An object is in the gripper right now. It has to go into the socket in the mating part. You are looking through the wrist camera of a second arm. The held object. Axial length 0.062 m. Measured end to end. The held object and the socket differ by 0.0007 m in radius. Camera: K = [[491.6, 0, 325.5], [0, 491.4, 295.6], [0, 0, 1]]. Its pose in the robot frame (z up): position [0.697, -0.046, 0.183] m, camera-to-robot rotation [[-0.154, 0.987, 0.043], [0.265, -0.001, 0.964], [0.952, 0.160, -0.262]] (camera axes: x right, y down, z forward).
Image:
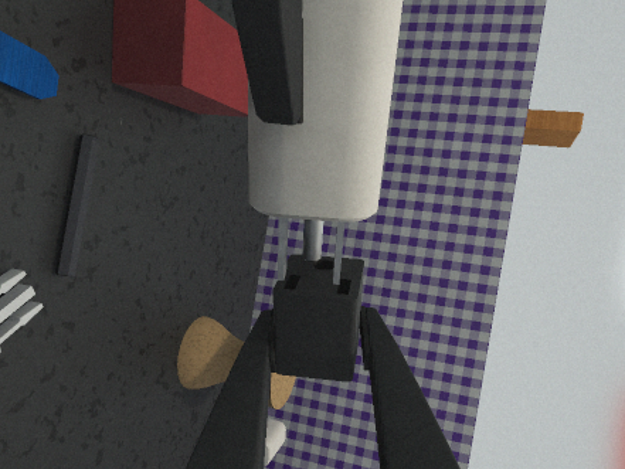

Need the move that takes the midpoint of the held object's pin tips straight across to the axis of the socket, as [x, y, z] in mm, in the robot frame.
[-1.3, 2.5, 1.9]
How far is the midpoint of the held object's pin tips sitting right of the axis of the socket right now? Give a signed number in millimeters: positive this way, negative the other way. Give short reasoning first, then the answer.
Leading end at (310, 268), socket at (321, 274)
Gap along the axis ≈ 2.8 mm
Pushed straight in, it lands at (310, 278)
Its miss has a component of 10.9 px left
Scale that way ≈ 4.02 px/mm
Offset = 10.9 / 4.02 = 2.7 mm
=> -2.7
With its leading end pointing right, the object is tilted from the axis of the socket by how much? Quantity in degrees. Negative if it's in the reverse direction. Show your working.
Leading end at (310, 268)
50 mm back along its center line: (323, 38)
If it were straight, that would be at (311, 37)
The difference has a component of 11.7 px right
At about 5.12 px/mm, that's 11.7 / 5.12 = 2.3 mm
Its back end leans asin(2.3 / 50) = 3° that way, so its leading end points left
=> -3
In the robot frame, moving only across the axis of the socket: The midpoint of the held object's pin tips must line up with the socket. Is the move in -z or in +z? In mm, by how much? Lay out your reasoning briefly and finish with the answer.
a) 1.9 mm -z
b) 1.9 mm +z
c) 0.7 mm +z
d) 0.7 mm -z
Move right ≈ 2.7 mm, along [-0.14, 0.29, 0.95]
Move away from the camera ≈ 2.1 mm, along [-0.44, 0.84, -0.32]
z: 2.7 × 0.95 + 2.1 × -0.32 = 1.9 mm
=> b
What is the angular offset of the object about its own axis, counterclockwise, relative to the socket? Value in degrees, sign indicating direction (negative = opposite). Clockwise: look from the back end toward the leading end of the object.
7
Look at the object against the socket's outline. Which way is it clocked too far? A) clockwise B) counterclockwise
B
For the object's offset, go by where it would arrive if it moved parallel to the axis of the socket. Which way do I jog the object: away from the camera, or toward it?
away
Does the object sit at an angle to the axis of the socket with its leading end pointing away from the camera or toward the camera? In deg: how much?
1 degree toward
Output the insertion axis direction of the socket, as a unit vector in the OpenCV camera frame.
[-0.02, 0.87, 0.49]
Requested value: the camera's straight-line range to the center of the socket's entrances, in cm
12.4 cm
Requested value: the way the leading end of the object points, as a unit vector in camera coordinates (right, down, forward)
[-0.07, 0.88, 0.48]
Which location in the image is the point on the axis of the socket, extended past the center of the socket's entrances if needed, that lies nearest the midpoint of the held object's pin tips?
(321, 264)
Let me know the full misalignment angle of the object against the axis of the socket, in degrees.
3
